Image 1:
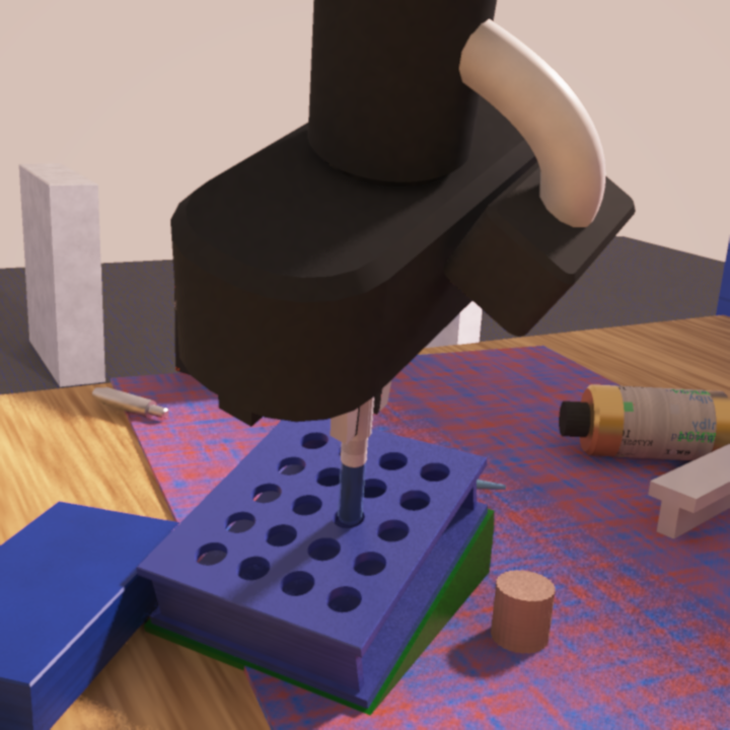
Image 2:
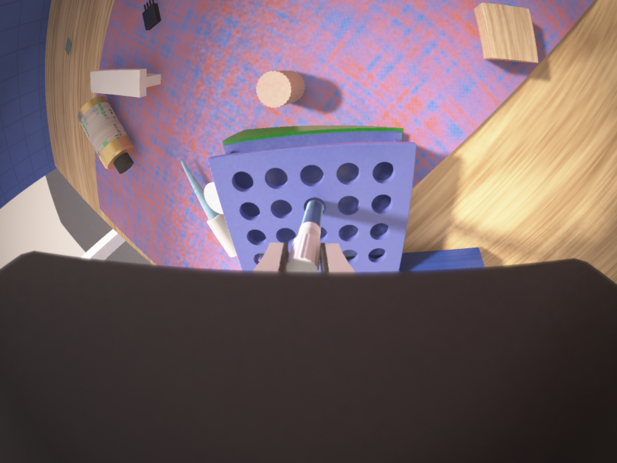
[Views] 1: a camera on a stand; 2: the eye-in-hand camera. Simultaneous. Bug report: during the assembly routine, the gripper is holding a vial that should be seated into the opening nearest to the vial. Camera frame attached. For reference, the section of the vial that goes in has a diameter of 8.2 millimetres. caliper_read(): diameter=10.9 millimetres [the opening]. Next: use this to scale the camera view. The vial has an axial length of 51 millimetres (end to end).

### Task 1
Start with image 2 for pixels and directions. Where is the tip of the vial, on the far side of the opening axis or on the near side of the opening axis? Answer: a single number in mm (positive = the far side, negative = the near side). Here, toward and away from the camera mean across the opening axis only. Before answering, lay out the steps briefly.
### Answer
Image 2: leading end at (315, 206), opening at (314, 207)
Image 1: leading end at (349, 517), opening at (348, 517)
Let g be the gap along the axis, d the offset away from image 2's camera, and s the offset to the right in image 2
s ≈ 0.3 mm
In image 2 it looks -0.2 mm out along the axis: 0.5 g + 0.87 d = -0.2
In image 1 it looks 0.1 mm out along the axis: 0.76 g + 0.42 d - 0.5 s = 0.1
Solving: g = 0.7 mm, d = -0.6 mm
Answer: -0.6
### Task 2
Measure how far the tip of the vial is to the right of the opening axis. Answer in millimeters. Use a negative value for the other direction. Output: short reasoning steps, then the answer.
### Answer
Leading end at (315, 206), opening at (314, 207)
Gap along the axis ≈ 0.7 mm
Pushed straight in, it lands at (315, 206)
Its miss has a component of 0.5 px right
Scale that way ≈ 2.05 px/mm
Offset = 0.5 / 2.05 = 0.2 mm
Answer: 0.2
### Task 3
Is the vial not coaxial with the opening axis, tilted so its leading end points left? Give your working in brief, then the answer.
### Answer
Leading end at (315, 206)
50 mm back along its center line: (302, 269)
If it were straight, that would be at (311, 284)
The difference has a component of 9.8 px left
At about 3.17 px/mm, that's 9.8 / 3.17 = 3.1 mm
Its back end leans asin(3.1 / 50) = 4° that way, so its leading end points right
Answer: no
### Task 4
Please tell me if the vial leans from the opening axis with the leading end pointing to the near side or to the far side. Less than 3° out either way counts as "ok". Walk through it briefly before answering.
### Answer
Leading end at (315, 206)
50 mm back along its center line: (302, 269)
If it were straight, that would be at (311, 284)
The difference has a component of 13.3 px to the near side
At about 2.18 px/mm, that's 13.3 / 2.18 = 6.1 mm
Its back end leans asin(6.1 / 50) = 7° that way, so its leading end points to the far side
Answer: far side
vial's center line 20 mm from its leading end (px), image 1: (352, 471)
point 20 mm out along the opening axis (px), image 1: (343, 470)
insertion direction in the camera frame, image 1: [0.08, 0.84, 0.53]
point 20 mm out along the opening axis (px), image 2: (313, 231)
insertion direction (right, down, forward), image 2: [0.05, -0.58, 0.81]
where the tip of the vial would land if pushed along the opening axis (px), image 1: (349, 518)
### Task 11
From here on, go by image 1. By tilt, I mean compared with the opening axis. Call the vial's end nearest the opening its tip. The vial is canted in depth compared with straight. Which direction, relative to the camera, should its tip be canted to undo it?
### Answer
Toward the camera
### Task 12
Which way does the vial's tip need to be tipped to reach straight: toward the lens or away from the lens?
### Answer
Toward the lens, by 2°.
